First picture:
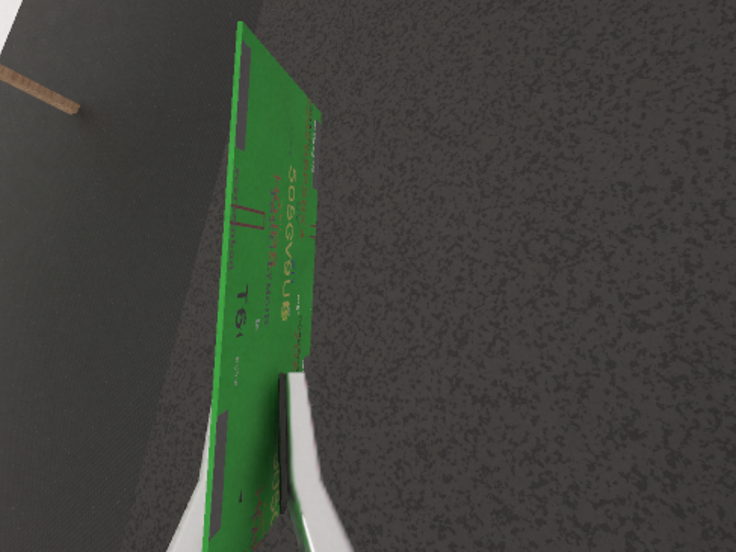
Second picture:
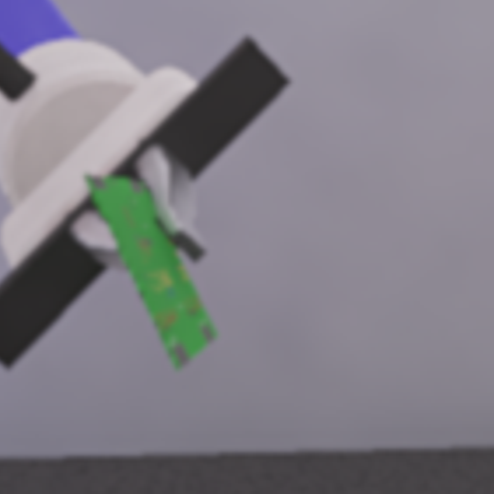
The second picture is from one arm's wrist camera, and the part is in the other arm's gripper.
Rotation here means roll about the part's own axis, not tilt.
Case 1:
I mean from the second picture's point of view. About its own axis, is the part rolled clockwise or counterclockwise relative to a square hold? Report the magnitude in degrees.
19 degrees clockwise
